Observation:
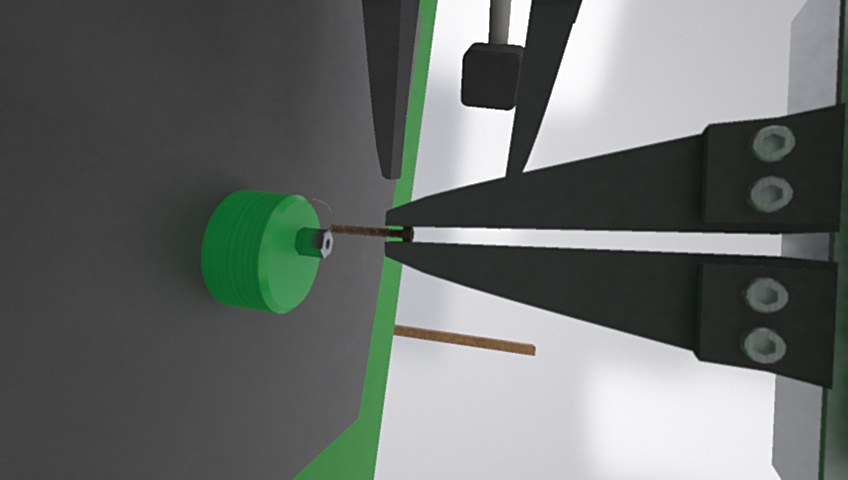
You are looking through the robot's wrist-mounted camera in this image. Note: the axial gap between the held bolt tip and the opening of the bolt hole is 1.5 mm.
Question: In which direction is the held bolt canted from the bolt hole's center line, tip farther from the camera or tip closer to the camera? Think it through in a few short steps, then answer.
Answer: If it were straight, the held bolt would be seen about 68° from end-on
It's seen about 64° from end-on
Its back end leans 68 - 64 = 4° closer to the camera, so its tip points farther from the camera
Answer: Farther

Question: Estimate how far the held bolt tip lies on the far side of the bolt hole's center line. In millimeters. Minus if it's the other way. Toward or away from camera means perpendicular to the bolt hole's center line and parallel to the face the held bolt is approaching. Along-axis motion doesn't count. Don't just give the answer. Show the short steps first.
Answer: Tip at [331, 228], bolt hole at [327, 244]
Gap along the axis ≈ 1.5 mm
Pushed straight in, it lands at [326, 228]
Its miss has a component of 3.3 px closer to the camera
Scale that way ≈ 1.23 px/mm
Offset = 3.3 / 1.23 = 2.7 mm
Answer: -2.7

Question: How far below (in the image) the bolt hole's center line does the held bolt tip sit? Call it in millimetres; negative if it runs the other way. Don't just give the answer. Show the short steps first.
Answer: Tip at [331, 228], bolt hole at [327, 244]
Gap along the axis ≈ 1.5 mm
Pushed straight in, it lands at [326, 228]
Its miss has a component of 15.8 px up in the image
Scale that way ≈ 3.12 px/mm
Offset = 15.8 / 3.12 = 5.1 mm
Answer: -5.1

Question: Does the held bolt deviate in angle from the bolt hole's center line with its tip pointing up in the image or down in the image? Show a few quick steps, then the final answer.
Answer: Tip at [331, 228]
20 mm back along its center line: [391, 233]
If it were straight, that would be at [392, 235]
The difference has a component of 2.1 px up in the image
At about 3.26 px/mm, that's 2.1 / 3.26 = 0.6 mm
Its back end leans asin(0.6 / 20) = 2° that way, so its tip points down in the image
Answer: Down
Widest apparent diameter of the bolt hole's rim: 11 px
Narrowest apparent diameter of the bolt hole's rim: 4 px
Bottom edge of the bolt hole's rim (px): [327, 249]
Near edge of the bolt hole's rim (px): [325, 244]
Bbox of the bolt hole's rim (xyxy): [325, 238, 330, 249]
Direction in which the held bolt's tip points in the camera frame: [-0.98, -0.08, 0.20]
